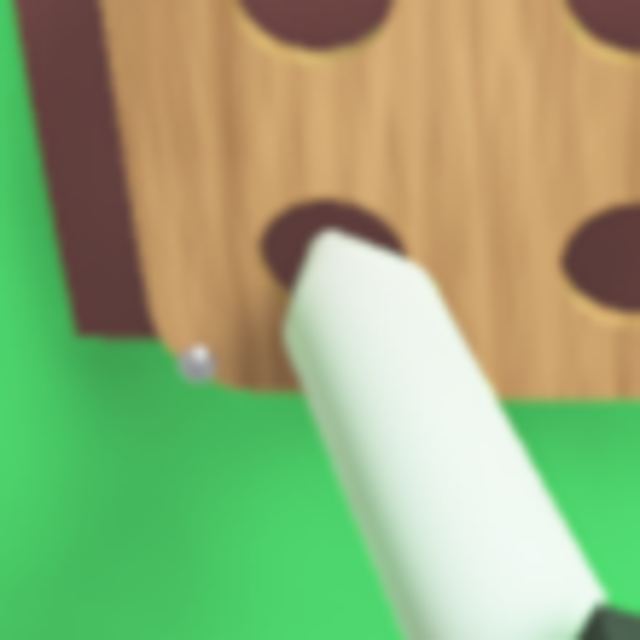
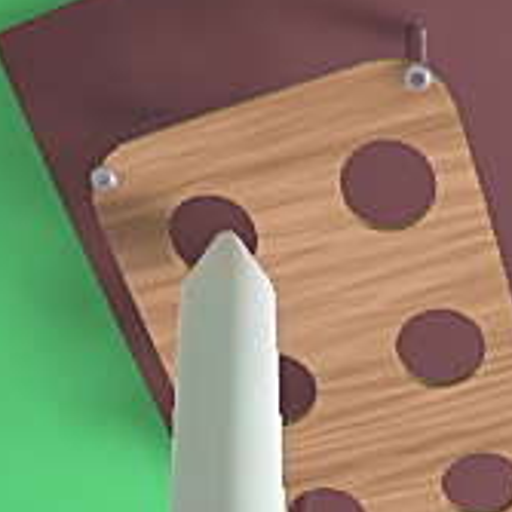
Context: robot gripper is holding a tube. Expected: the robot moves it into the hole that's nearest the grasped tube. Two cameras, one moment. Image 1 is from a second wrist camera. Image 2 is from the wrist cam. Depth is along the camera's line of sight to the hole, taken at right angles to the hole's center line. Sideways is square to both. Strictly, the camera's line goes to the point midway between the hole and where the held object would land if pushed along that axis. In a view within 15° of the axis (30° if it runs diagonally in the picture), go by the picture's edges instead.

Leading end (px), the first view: [329, 249]
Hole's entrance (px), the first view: [332, 262]
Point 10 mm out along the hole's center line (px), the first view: [322, 309]
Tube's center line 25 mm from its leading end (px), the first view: [380, 361]
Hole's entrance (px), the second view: [211, 238]
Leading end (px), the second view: [227, 239]
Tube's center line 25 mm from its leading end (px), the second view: [226, 326]
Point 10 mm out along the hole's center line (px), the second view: [201, 257]
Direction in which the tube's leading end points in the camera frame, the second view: [0.00, -0.67, 0.74]
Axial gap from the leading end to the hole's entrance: 2.9 mm
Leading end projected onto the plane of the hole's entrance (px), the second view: [229, 234]
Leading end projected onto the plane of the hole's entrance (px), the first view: [331, 236]
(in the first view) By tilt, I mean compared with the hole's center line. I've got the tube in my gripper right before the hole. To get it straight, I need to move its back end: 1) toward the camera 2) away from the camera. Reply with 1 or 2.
2
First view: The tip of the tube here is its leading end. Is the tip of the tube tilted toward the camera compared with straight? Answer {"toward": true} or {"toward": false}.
{"toward": false}
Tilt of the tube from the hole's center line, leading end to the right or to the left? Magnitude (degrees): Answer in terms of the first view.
19.7° left
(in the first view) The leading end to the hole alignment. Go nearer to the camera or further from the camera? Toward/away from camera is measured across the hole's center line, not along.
Further
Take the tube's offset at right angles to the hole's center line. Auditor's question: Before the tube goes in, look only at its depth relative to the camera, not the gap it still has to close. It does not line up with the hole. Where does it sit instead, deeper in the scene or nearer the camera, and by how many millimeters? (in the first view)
Nearer the camera, 4.2 mm
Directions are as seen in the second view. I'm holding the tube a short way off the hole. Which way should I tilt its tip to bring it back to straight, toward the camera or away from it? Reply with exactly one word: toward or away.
away
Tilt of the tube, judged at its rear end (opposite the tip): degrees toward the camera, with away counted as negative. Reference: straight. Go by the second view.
-13.3°
